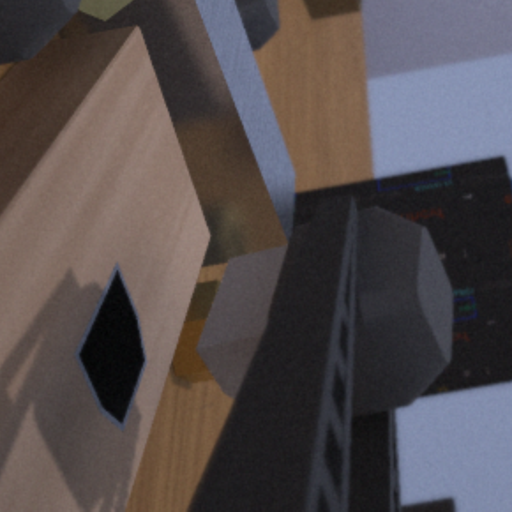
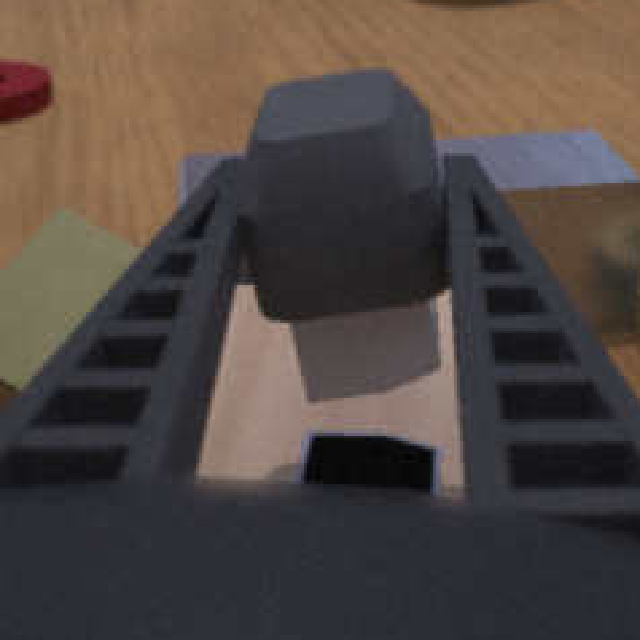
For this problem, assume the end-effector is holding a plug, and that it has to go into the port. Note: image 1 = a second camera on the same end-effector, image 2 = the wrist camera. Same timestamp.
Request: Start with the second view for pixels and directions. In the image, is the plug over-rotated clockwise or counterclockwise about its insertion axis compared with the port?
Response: counterclockwise
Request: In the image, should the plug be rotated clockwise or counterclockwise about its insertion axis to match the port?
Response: clockwise
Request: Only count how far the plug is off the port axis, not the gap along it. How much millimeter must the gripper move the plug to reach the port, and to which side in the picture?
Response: 1.3 mm to the left
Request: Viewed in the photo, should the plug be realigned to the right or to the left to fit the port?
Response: Left
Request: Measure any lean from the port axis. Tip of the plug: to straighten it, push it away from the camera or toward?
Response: Toward
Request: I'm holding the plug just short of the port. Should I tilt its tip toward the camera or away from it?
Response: Toward the camera.
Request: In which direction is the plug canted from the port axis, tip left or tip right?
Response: Right
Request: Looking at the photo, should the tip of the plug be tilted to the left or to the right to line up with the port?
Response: To the left.
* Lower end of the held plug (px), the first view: (234, 337)
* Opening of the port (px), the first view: (116, 351)
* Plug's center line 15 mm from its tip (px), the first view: (336, 315)
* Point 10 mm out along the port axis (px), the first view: (188, 338)
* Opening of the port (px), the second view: (367, 479)
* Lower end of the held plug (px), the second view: (375, 347)
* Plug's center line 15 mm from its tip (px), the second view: (350, 225)
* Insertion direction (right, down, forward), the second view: [0.02, 0.97, 0.26]
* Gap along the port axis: 15.9 mm
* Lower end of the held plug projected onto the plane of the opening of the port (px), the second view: (378, 479)
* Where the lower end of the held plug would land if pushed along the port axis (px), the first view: (119, 358)
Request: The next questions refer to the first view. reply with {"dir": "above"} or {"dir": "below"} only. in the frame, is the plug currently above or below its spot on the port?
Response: {"dir": "below"}
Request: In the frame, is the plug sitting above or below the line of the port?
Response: Below
